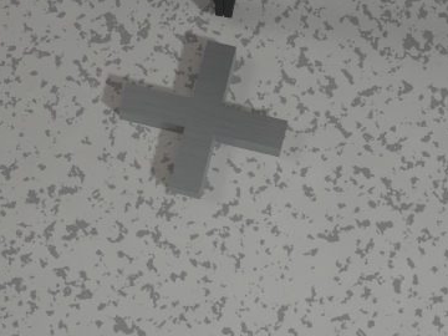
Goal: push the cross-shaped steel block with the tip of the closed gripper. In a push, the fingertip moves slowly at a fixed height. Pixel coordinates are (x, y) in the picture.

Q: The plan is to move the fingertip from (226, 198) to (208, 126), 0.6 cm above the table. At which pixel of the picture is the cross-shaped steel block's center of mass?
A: (203, 120)

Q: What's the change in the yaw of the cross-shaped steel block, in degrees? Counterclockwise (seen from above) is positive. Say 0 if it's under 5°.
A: 0
